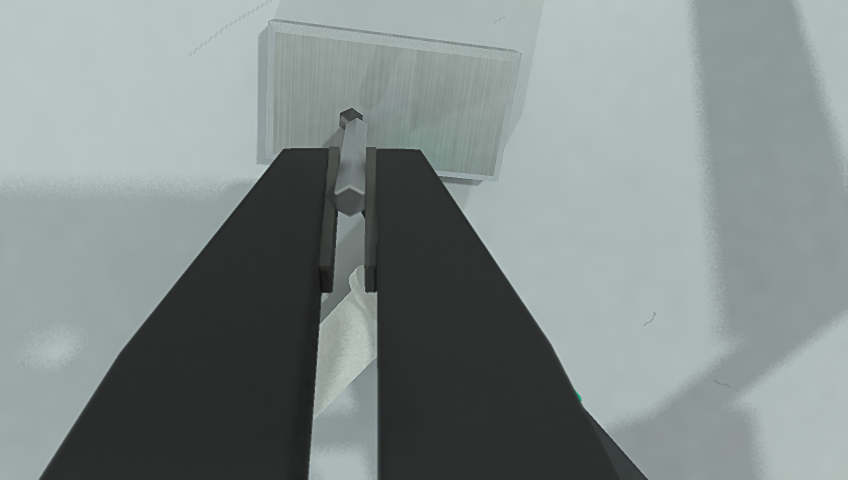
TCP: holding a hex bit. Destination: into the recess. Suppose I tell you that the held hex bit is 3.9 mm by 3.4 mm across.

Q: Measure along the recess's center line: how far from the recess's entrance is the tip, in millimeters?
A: Can't tell exactly when looking along the axis: roughly 0 to 6 mm. A side view would help.
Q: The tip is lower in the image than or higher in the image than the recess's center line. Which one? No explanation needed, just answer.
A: lower
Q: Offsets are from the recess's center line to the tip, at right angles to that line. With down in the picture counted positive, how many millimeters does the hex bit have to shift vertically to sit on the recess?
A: -1 mm
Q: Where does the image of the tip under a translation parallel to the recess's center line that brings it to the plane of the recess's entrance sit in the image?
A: [357, 126]
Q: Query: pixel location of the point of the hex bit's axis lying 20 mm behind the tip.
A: [353, 167]
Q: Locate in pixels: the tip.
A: [357, 129]
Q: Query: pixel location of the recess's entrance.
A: [350, 120]
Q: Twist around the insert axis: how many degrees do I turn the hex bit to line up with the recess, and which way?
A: 6°, clockwise
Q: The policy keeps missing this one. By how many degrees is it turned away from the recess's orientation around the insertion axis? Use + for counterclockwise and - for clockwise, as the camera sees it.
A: 6°
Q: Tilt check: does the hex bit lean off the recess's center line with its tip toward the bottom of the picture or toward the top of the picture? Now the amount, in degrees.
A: 1° up
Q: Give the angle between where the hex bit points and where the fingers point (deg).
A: 20
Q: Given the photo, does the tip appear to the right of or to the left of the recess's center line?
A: right
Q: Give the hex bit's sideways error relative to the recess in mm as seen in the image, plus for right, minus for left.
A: +1 mm
